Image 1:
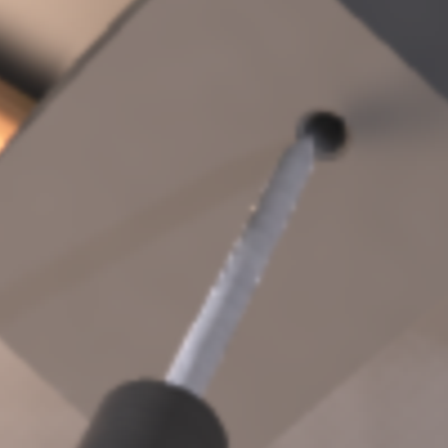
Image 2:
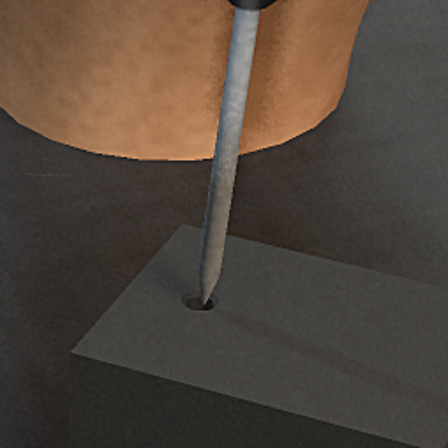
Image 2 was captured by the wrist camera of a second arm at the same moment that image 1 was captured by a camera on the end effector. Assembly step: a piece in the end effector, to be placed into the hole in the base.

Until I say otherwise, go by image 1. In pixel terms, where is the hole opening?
(324, 135)
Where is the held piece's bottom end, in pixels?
(309, 135)
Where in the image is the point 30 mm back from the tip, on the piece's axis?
(159, 438)
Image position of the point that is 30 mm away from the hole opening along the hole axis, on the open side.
(156, 389)
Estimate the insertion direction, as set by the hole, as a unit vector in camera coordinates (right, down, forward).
[0.42, -0.48, 0.77]
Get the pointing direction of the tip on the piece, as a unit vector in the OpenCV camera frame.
[0.38, -0.57, 0.73]
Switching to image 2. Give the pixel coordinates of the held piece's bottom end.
(203, 303)
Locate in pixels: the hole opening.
(200, 300)
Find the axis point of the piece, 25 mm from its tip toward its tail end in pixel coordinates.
(243, 36)
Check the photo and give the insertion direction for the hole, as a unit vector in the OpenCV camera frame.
[0.01, 0.75, 0.66]
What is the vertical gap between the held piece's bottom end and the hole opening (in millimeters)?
0.2 mm
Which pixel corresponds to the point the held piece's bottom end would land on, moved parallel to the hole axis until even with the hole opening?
(203, 305)
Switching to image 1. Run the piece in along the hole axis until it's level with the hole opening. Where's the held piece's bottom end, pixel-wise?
(310, 134)
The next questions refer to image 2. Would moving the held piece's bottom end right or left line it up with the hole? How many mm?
Left, 0.3 mm
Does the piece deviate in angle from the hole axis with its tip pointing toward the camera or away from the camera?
Toward
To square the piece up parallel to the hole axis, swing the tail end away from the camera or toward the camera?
Toward
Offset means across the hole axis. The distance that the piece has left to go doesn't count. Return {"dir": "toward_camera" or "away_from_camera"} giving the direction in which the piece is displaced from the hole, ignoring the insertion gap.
{"dir": "toward_camera"}
